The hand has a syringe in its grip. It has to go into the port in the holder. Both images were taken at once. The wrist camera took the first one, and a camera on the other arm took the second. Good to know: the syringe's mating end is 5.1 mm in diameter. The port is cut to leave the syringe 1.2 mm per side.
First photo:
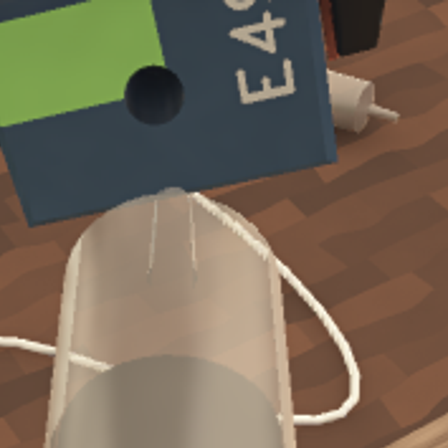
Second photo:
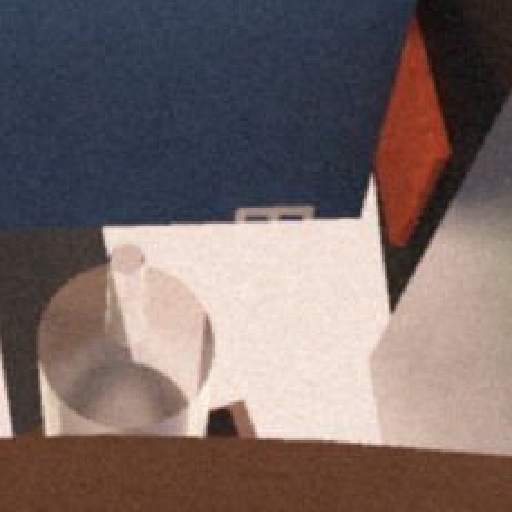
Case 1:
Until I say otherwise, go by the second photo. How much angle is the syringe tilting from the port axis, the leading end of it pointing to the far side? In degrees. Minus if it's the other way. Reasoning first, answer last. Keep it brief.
Leading end at x=127, y=258
30 mm back along its center line: x=125, y=389
If it were straight, that would be at x=125, y=389
The difference has a component of 0.0 px to the near side
At about 7.32 px/mm, that's 0.0 / 7.32 = 0.0 mm
Its rear end leans asin(0.0 / 30) = 0° that way
=> 0
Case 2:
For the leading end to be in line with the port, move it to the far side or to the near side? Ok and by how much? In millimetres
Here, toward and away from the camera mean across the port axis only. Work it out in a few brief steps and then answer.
The second photo: leading end at x=127, y=258, port at x=104, y=113
The first photo: leading end at x=173, y=204, port at x=154, y=95
Let g be the gap along the axis, d the offset away from the second photo's camera, and s the offset to the right in the second photo
s ≈ 2.4 mm
In the second photo it looks 16.3 mm out along the axis: 0.66 g - 0.75 d + 0.01 s = 16.3
In the first photo it looks 10.9 mm out along the axis: 0.42 g + 0.86 d - 0.28 s = 10.9
Solving: g = 25.7 mm, d = 0.9 mm
=> 0.9 mm to the near side
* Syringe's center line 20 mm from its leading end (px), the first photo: x=172, y=308
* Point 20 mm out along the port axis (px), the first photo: x=151, y=176
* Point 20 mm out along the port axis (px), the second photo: x=105, y=235
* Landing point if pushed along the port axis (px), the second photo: x=129, y=106
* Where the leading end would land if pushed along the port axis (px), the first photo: x=174, y=97
